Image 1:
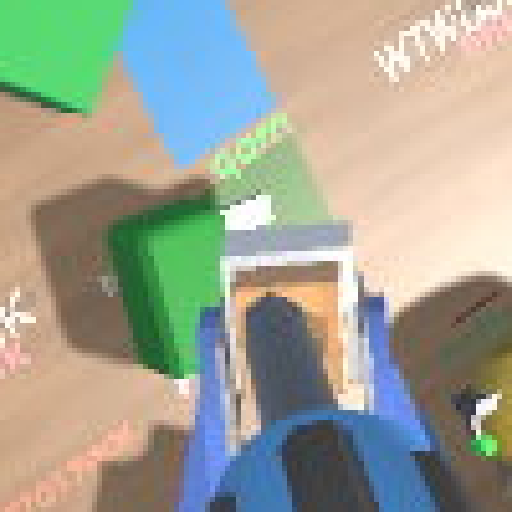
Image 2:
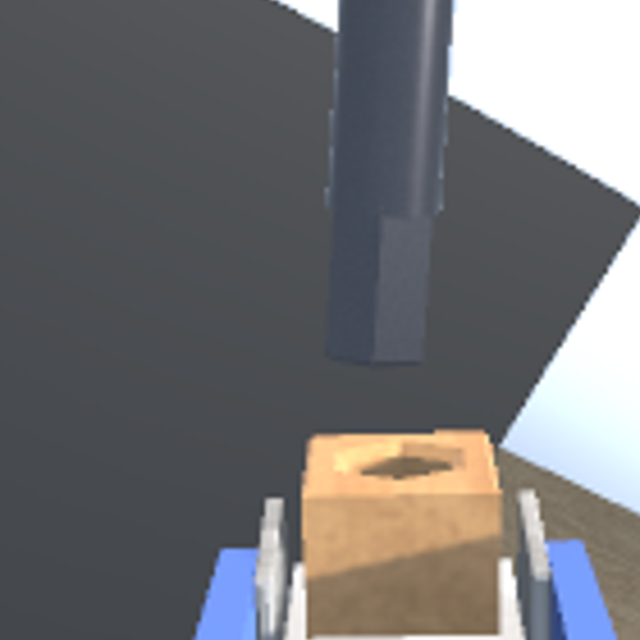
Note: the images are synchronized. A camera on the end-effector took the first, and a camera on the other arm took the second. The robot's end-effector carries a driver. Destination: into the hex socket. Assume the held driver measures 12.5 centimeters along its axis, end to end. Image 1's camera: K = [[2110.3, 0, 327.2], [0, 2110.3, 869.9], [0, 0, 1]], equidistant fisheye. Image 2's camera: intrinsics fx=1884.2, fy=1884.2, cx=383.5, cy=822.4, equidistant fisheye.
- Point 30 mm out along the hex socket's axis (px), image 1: (286,424)
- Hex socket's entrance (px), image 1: (290,342)
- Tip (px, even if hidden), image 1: (272,322)
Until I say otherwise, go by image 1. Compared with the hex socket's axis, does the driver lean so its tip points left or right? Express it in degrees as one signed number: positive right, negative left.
-5
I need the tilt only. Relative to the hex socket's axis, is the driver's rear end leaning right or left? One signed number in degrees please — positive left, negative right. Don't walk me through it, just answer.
-5
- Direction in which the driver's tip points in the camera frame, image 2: [-0.06, 0.91, 0.41]
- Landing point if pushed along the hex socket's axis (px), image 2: (376,443)
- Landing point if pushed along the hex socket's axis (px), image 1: (273,309)
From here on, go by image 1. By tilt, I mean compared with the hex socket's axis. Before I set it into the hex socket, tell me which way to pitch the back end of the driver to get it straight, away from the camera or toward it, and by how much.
Away from the camera by 4°
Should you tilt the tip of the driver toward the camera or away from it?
toward
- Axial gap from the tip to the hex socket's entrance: 5.8 mm
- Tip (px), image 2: (373,359)
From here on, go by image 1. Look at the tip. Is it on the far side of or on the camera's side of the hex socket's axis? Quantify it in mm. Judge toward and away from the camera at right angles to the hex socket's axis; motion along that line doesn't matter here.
3.8 mm to the camera's side
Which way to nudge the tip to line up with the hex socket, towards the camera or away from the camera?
Away
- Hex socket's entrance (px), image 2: (399,459)
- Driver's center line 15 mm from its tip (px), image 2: (388,135)
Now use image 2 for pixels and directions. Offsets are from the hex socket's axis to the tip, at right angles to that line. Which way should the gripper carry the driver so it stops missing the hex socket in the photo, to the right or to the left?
It should carry it to the right.
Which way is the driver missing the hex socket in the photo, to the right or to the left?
It's missing it to the left.
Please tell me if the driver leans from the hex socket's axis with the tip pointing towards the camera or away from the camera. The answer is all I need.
Towards
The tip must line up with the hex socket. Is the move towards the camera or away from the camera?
Towards
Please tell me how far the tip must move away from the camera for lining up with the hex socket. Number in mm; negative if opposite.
-4.1
